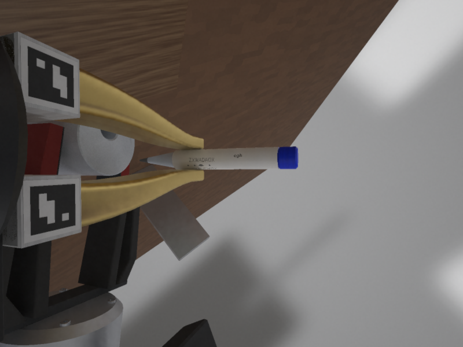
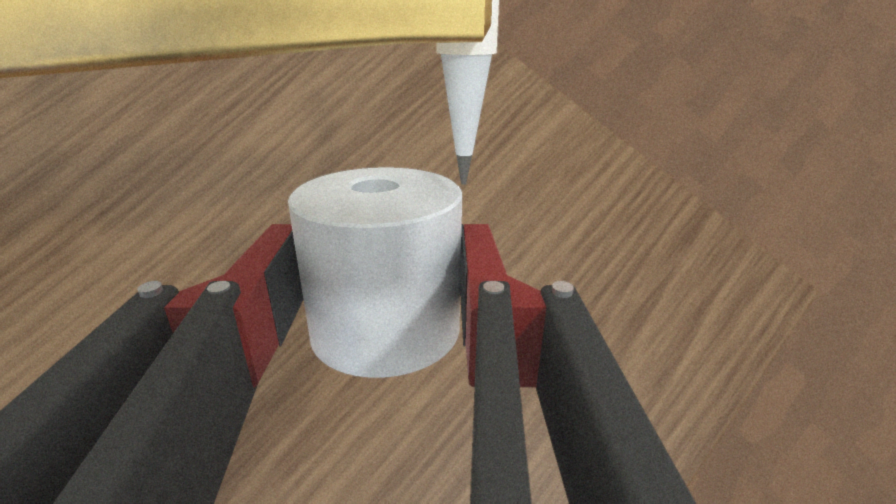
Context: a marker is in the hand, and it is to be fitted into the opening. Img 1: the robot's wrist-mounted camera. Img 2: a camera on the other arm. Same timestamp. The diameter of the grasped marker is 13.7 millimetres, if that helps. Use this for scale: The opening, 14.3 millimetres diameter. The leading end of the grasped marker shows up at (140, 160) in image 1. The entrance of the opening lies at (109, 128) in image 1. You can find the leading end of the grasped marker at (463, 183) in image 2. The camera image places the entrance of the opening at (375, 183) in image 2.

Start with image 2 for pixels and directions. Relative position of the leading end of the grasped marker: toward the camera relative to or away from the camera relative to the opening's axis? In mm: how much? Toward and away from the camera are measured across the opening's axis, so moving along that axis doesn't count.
toward, 19 mm
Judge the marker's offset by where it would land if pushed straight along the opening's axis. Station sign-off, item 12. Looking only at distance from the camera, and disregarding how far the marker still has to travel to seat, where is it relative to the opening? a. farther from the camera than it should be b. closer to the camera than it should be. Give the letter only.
b
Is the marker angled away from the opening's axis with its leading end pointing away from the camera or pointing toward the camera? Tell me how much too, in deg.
0°
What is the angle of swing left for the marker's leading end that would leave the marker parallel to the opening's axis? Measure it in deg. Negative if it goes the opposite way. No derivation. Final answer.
0
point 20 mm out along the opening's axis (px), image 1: (135, 126)
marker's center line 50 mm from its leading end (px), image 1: (201, 159)
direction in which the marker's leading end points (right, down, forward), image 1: [-0.95, 0.00, 0.31]
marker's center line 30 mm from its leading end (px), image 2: (466, 58)
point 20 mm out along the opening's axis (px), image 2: (370, 114)
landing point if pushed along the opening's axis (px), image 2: (463, 204)
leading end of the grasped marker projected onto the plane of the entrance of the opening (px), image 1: (133, 160)
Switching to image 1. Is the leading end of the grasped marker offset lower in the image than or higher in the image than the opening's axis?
lower
